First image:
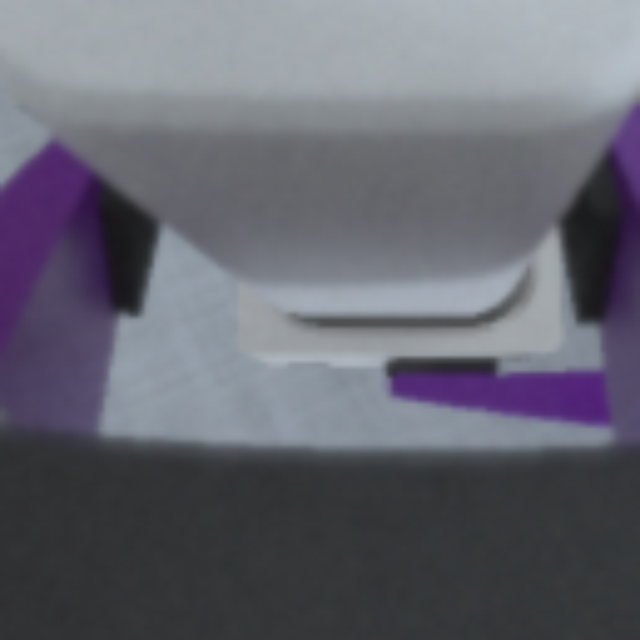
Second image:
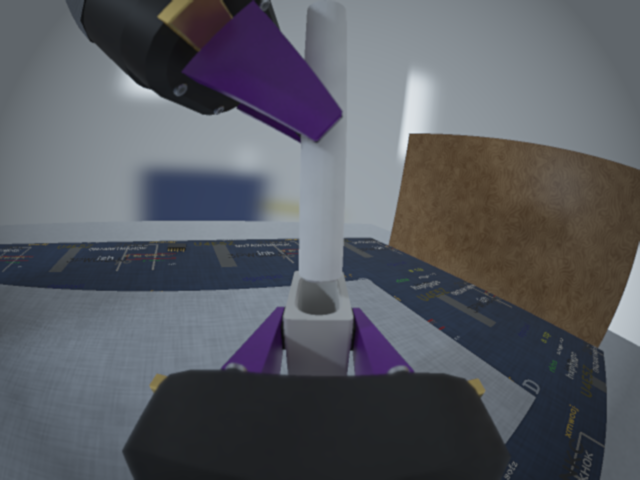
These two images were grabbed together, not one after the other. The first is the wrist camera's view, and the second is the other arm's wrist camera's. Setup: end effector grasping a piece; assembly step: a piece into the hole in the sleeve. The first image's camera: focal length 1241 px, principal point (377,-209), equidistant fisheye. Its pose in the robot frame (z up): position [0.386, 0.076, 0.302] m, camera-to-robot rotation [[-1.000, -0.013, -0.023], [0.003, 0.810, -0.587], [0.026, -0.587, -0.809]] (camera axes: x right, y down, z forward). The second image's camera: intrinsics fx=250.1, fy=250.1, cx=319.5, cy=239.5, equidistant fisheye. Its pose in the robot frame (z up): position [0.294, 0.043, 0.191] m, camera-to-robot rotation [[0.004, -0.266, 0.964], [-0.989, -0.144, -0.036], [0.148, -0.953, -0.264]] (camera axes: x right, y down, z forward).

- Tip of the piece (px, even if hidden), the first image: (382,256)
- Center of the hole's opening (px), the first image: (399,269)
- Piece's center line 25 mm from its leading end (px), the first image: (374,225)
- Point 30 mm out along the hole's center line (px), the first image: (409,238)
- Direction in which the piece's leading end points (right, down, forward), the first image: [0.04, 0.48, 0.88]
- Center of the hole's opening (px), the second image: (318,291)
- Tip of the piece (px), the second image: (320,268)
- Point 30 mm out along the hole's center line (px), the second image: (319,212)
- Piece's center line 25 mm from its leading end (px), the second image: (322,201)
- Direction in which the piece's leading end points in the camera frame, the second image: [-0.02, 0.98, 0.21]
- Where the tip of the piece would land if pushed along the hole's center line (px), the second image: (320,288)
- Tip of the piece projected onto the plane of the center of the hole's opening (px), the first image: (381,264)

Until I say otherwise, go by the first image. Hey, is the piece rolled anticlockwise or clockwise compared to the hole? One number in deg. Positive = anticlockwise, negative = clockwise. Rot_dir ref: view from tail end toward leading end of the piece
-1

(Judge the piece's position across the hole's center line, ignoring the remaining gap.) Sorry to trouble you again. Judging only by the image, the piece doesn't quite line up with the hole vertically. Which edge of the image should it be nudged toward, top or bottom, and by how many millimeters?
Bottom, 0.6 mm

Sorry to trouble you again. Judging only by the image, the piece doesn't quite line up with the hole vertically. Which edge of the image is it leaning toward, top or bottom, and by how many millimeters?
Top, 0.6 mm

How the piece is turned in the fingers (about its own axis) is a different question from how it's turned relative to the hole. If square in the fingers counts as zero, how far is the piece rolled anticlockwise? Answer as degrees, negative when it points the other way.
0

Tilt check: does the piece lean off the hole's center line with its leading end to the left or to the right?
Right

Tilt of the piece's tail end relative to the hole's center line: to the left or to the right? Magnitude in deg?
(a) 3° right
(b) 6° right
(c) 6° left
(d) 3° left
d

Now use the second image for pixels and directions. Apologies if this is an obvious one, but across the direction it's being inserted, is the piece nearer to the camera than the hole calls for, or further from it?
further

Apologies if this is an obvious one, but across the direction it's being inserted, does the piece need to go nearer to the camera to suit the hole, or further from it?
nearer
